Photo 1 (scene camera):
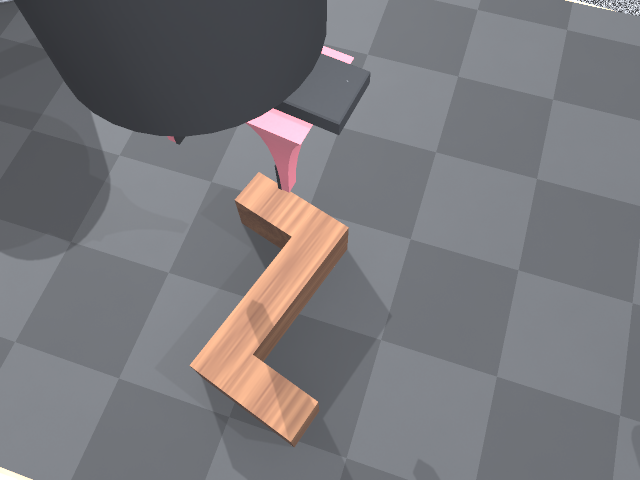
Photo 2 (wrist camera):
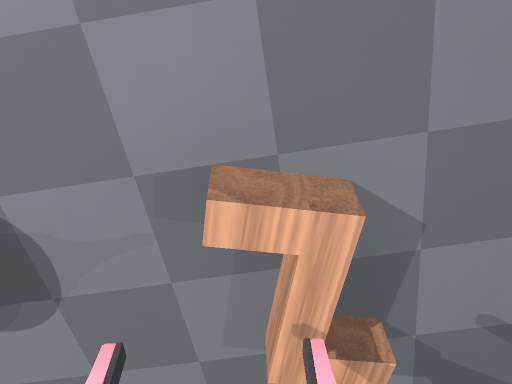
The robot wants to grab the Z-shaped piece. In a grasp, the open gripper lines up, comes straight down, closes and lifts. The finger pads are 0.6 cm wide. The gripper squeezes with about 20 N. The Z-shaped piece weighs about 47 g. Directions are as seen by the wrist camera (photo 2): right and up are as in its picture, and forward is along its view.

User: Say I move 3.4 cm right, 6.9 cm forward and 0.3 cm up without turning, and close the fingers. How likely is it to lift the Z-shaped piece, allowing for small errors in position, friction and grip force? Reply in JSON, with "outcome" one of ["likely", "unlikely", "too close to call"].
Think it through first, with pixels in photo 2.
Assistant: Open fingertips: (255, 280) and (364, 278)
Their height above the table: 0.6 cm
Way in: clear.
The fingers overlap it by 1.9 cm from their tips.
Width at the pads: 1.9 cm
Once gripped, the pads press on it about 5° from head-on.
Weight: about 47 g
Center of mass: (305, 288), 0.1 cm horizontally from the middle of where it's gripped
The pads can hold that.
Answer: {"outcome": "likely"}
